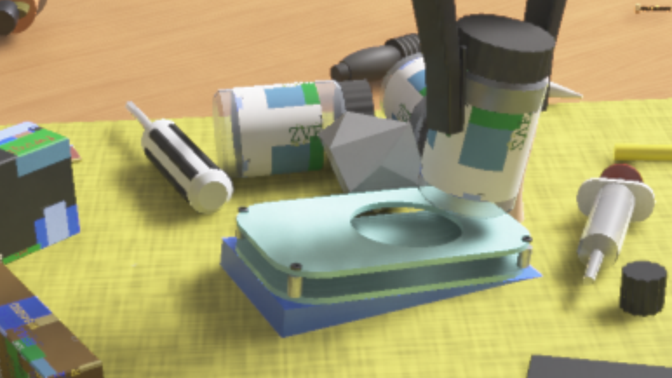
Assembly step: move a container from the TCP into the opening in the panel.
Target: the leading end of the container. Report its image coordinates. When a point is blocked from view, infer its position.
(464,198)

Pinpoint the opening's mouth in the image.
(406,223)

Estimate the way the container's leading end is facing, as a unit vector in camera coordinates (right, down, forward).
[-0.18, 0.83, 0.52]

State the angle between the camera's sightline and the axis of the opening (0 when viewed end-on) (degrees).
67.1

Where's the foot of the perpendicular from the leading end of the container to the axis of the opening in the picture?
(409,198)

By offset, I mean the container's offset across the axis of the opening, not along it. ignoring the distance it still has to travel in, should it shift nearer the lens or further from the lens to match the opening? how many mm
nearer the lens, 6.3 mm

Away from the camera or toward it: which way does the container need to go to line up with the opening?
toward

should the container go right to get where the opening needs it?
no

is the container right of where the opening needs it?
yes

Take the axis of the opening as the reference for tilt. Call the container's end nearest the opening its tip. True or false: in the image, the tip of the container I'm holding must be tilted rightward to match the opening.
True

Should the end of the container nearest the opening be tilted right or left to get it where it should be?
right
